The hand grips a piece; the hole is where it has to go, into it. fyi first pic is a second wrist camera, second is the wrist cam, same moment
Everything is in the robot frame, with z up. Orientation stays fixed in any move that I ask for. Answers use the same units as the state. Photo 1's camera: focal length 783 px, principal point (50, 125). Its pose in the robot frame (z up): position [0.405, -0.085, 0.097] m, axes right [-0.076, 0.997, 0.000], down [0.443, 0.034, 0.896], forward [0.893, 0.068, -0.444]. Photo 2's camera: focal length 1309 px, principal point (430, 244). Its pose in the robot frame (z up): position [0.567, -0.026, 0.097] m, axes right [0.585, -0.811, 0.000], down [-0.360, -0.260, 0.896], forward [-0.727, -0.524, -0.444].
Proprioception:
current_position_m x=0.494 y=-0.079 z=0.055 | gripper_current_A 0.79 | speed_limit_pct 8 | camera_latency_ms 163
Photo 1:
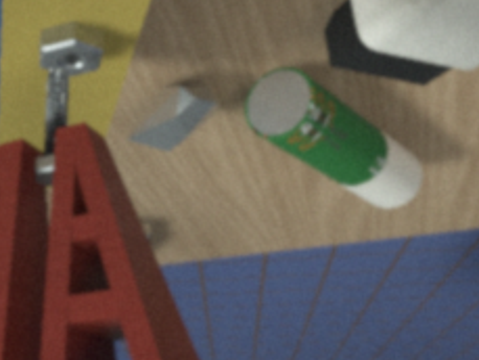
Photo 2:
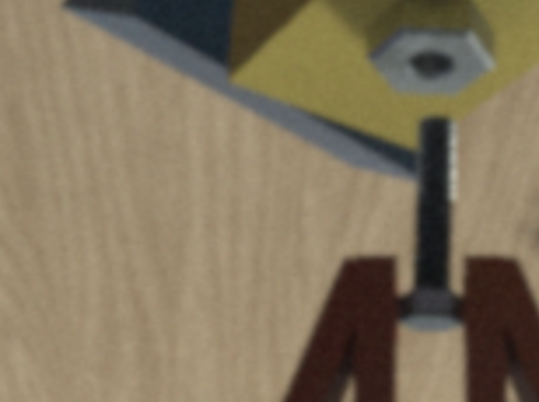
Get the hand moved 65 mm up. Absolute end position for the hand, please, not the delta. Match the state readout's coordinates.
x=0.494 y=-0.079 z=0.120
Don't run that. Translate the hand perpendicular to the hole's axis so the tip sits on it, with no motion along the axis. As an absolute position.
x=0.496 y=-0.077 z=0.055
